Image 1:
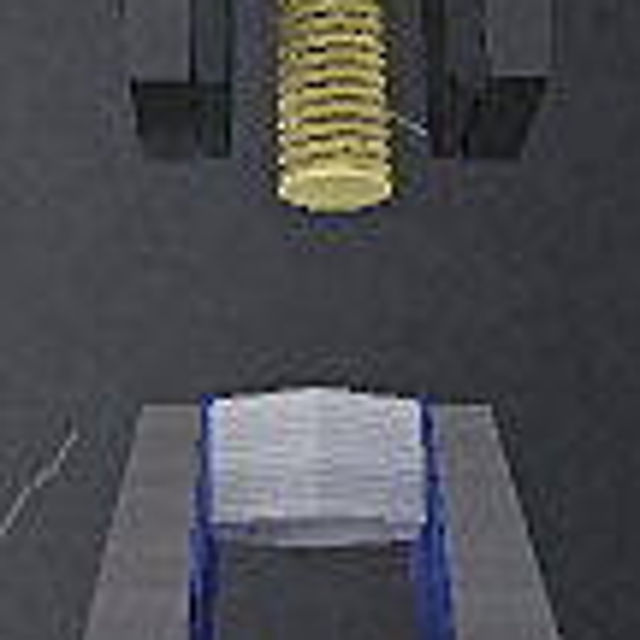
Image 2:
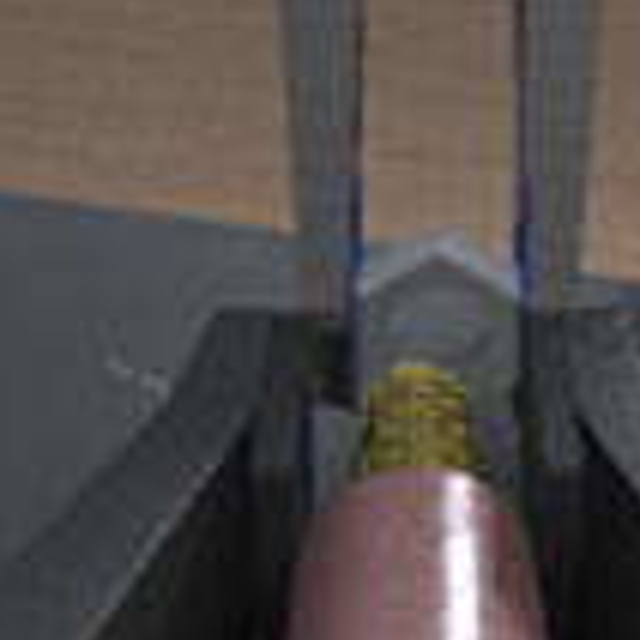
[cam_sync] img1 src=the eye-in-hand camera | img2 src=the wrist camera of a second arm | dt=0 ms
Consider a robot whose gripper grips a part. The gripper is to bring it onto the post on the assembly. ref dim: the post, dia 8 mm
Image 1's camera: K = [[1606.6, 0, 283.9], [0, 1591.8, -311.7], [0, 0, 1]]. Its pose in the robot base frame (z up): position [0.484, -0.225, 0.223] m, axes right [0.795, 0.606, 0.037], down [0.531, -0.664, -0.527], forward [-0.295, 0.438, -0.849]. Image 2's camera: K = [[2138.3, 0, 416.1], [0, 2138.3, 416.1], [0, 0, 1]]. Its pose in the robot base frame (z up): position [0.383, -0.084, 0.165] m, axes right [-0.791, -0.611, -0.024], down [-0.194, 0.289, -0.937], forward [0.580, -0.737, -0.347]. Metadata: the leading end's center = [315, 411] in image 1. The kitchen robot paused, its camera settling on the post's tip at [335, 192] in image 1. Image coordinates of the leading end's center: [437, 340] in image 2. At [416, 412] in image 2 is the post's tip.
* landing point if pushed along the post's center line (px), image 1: [311, 192]
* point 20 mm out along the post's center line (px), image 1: [343, 515]
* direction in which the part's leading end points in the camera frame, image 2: [-0.01, 0.40, -0.91]
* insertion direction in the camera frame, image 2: [0.00, 0.40, -0.91]
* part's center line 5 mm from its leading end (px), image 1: [315, 498]
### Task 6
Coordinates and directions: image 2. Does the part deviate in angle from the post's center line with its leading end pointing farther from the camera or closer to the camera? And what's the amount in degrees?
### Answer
0 deg
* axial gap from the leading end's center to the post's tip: 14.1 mm
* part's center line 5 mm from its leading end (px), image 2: [437, 316]
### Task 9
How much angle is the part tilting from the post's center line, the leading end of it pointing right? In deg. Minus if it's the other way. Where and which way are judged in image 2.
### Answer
0
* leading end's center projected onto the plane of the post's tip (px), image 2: [439, 412]
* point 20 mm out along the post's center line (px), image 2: [416, 313]
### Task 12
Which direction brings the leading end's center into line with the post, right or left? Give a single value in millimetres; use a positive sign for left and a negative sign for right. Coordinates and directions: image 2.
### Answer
1.7
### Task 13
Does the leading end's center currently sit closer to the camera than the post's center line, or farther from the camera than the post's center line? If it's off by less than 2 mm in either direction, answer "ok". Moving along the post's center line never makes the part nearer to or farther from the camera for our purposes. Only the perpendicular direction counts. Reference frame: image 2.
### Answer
ok
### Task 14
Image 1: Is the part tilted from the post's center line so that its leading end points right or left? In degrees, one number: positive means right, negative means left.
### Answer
0
